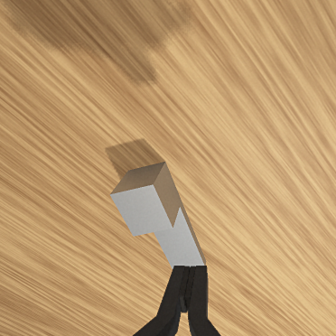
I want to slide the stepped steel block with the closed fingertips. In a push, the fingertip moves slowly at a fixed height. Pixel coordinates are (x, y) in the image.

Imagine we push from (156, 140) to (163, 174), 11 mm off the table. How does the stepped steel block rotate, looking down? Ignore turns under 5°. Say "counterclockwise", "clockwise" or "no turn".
no turn
